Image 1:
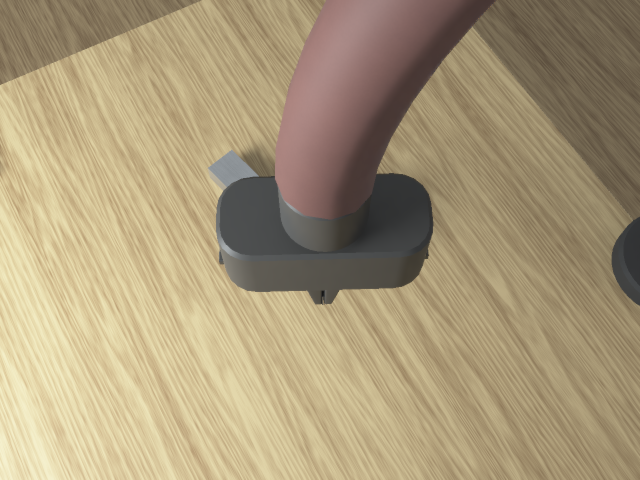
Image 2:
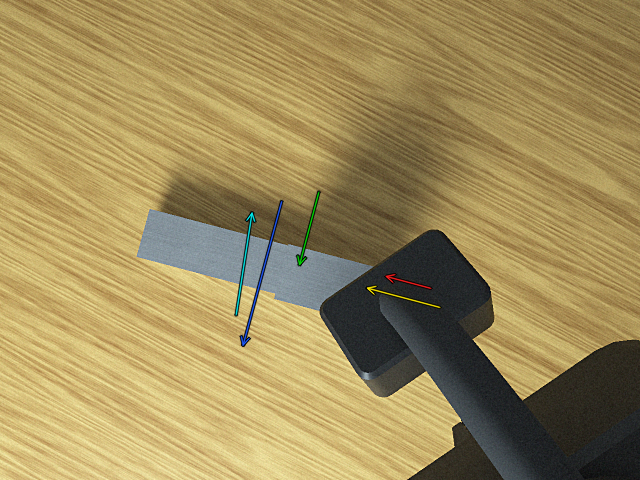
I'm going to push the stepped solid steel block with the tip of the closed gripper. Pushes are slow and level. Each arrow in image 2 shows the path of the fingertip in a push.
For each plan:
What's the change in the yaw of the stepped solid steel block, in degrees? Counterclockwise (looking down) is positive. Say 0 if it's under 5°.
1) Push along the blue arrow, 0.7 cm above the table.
54
